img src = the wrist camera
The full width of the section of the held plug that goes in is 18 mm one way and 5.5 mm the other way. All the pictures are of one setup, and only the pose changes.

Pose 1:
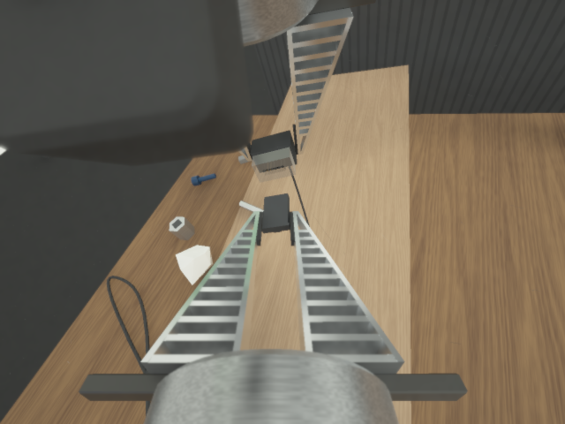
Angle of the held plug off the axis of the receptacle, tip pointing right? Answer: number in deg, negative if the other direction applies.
1
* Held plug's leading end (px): [276, 197]
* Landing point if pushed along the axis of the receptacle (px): [277, 169]

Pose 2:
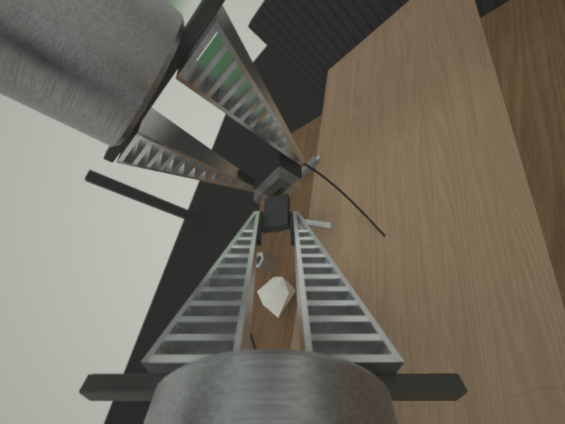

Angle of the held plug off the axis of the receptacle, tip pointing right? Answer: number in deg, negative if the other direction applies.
1
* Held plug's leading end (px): [277, 198]
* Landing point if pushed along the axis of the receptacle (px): [277, 194]

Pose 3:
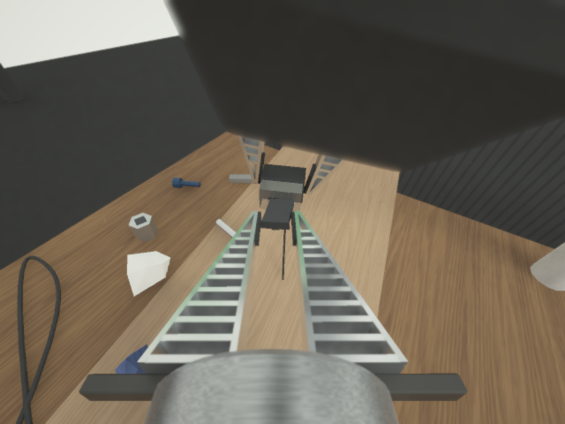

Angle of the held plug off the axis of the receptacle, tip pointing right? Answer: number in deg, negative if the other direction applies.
4
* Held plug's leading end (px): [282, 201]
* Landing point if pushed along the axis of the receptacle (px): [282, 199]

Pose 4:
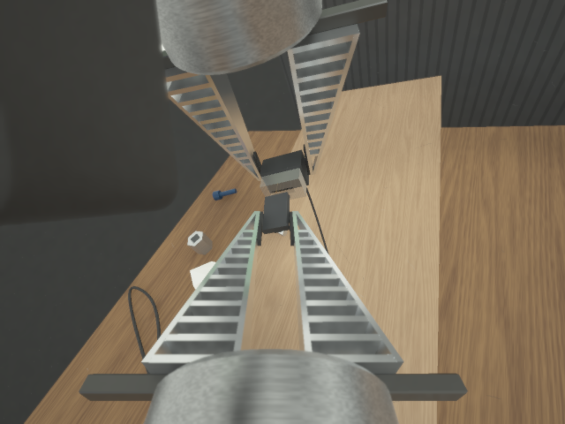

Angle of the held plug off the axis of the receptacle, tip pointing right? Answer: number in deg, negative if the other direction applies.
-4
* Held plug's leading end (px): [277, 196]
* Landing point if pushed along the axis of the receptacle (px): [278, 185]

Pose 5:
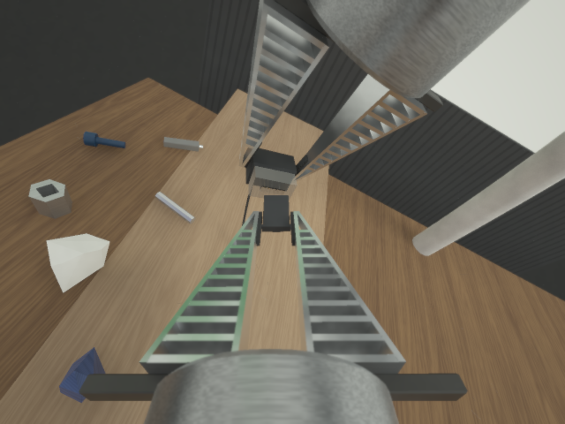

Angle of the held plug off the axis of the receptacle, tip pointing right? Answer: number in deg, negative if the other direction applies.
6
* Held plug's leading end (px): [276, 197]
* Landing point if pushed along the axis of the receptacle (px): [275, 192]

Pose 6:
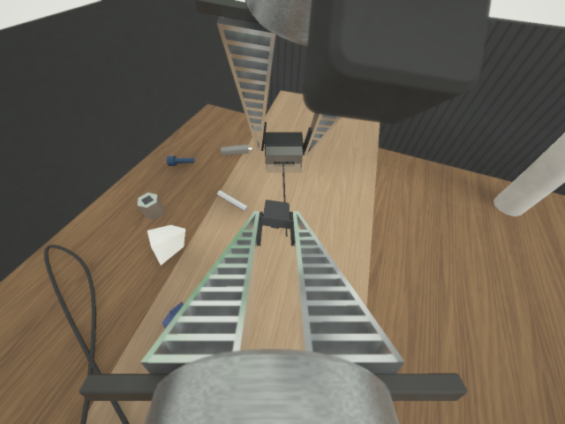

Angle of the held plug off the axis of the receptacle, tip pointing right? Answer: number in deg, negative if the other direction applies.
1
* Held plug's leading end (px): [277, 204]
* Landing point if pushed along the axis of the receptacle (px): [277, 163]

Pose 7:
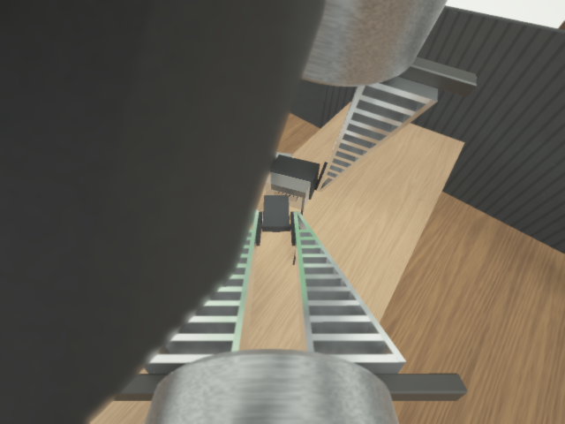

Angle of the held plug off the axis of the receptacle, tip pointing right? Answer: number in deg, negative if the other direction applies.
-20
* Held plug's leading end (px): [276, 197]
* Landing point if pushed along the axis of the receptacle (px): [279, 192]

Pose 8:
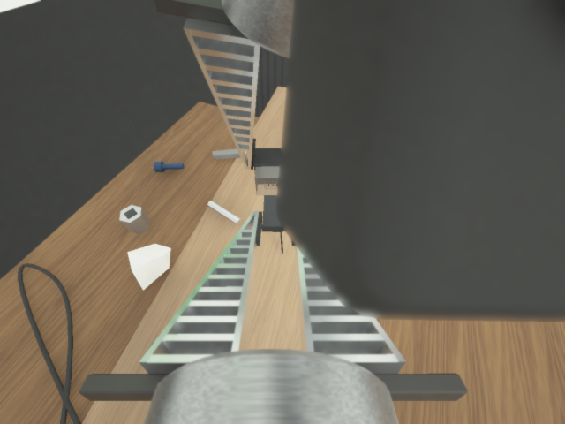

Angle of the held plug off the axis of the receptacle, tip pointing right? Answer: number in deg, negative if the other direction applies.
0
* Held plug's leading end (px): [276, 197]
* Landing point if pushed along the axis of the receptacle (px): [276, 187]
